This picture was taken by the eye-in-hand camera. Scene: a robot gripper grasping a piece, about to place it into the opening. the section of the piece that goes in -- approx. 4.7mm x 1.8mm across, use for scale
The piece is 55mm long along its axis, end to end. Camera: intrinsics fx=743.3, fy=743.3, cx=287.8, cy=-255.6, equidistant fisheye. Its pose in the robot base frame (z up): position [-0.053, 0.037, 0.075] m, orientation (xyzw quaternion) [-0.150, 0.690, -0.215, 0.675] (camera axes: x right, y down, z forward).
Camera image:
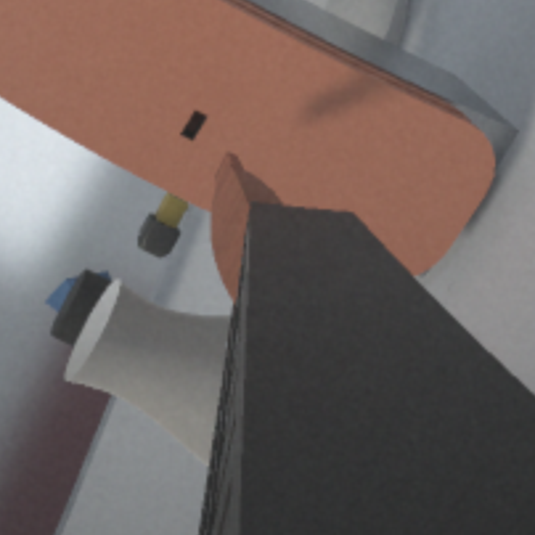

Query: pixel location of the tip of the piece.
(225, 166)
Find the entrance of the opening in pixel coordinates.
(194, 125)
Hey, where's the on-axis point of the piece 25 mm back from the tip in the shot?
(244, 215)
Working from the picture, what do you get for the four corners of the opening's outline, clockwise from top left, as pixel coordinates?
(195, 110), (206, 116), (192, 140), (181, 134)
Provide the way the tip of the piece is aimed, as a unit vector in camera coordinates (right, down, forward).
[-0.17, 0.30, 0.94]
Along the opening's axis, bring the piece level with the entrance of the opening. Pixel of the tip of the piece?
(225, 140)
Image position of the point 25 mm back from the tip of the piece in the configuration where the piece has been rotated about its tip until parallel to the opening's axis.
(227, 243)
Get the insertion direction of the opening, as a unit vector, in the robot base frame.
[1.00, 0.08, 0.00]
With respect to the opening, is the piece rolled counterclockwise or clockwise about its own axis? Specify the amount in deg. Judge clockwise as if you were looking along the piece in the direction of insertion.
Counterclockwise, 3°
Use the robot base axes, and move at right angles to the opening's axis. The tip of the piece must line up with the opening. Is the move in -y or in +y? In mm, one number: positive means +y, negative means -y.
0
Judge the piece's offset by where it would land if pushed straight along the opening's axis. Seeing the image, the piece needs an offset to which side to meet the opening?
The left
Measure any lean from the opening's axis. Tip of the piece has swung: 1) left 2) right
1
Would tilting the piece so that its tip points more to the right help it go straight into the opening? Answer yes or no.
yes
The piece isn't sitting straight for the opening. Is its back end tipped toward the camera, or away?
Toward
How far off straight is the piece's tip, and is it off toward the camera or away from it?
9°, away from the camera
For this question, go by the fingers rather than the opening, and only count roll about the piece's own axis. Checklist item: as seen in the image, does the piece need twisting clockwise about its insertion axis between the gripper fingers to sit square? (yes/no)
No
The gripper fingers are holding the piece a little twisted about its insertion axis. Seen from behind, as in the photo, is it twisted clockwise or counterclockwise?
Clockwise
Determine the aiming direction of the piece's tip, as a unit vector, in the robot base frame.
[0.97, 0.25, 0.00]
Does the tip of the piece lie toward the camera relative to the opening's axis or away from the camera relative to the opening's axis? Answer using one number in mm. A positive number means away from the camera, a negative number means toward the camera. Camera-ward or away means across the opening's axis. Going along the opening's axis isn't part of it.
+2
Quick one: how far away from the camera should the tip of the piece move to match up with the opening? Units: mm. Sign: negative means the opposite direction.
-2
